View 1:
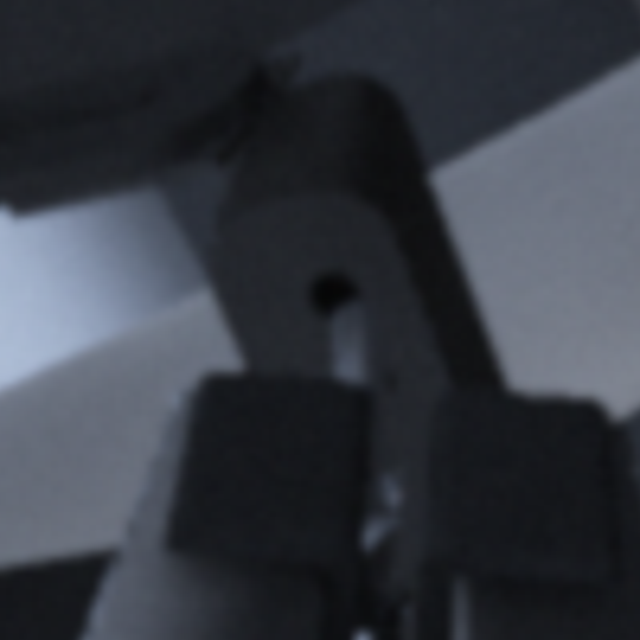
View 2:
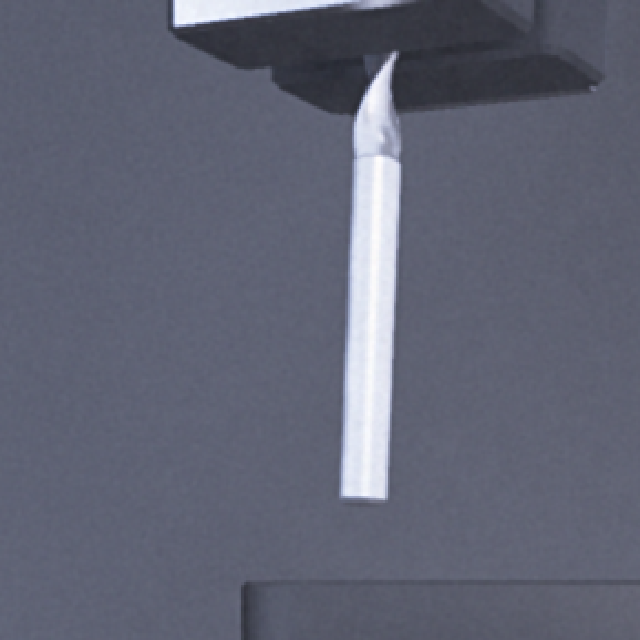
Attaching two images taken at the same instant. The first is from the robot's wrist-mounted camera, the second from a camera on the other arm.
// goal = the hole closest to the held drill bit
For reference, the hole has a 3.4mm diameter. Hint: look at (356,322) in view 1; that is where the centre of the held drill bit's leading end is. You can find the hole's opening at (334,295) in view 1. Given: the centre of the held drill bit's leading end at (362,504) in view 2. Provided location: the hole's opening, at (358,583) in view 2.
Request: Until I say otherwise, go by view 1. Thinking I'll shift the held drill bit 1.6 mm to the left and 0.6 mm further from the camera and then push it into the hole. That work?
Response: No. Tilt the held drill bit's rear end 5.0° to the left, pivoting on its leading end. Then make that move, and guide it straight in.
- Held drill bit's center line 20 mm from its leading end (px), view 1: (371,468)
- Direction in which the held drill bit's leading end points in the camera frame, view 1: [-0.07, -0.56, 0.82]
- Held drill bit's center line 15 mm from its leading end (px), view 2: (371,278)
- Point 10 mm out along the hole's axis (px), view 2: (357,429)
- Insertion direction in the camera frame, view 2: [0.00, 1.00, 0.09]
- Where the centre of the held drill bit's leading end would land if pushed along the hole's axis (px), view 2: (363,583)
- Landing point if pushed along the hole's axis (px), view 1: (359,289)

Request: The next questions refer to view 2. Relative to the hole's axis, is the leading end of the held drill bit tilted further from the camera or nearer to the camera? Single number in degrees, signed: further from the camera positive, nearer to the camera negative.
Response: -4.2

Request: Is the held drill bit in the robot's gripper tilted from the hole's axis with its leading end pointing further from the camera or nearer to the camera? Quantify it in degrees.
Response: 4.2° nearer
